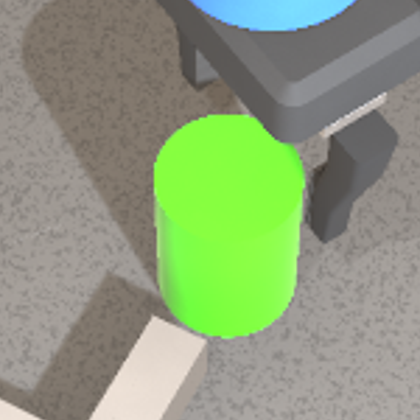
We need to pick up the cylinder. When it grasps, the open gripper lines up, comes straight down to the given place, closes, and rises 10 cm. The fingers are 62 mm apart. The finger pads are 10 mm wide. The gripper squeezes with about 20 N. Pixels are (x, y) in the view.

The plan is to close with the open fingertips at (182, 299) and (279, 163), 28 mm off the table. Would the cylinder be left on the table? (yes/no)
no
